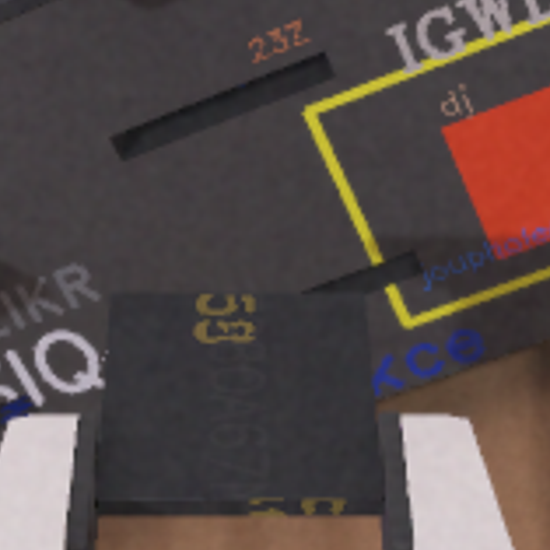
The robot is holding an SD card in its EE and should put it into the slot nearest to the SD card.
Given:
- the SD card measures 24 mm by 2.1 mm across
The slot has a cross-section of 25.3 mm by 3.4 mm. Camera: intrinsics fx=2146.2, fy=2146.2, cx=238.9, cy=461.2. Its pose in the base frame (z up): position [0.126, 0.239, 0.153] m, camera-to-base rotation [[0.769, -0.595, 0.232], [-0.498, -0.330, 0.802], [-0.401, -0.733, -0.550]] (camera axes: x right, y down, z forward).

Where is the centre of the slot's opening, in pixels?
(221, 107)

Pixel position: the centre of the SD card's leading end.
(237, 300)

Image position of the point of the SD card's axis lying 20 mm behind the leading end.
(238, 423)

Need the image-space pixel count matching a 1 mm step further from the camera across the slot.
8.4

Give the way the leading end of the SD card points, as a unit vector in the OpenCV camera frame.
[-0.01, -0.60, 0.80]

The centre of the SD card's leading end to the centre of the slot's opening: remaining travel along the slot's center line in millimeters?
35.3 mm

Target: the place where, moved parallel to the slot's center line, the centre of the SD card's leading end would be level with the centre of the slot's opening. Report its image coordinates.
(235, 124)

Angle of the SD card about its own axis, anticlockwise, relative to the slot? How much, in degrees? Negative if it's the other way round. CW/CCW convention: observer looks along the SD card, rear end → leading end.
-24

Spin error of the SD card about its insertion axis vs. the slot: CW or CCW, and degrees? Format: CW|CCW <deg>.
CW 24

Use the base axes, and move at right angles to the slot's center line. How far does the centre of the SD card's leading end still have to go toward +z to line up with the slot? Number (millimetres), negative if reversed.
2.5

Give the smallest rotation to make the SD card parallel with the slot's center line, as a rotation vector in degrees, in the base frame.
[0, 0, 0]

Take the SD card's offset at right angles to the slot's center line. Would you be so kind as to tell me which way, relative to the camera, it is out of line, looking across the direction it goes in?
Away from the camera

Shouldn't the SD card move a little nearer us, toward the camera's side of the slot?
Yes

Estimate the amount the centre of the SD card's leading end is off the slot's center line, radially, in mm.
2.6
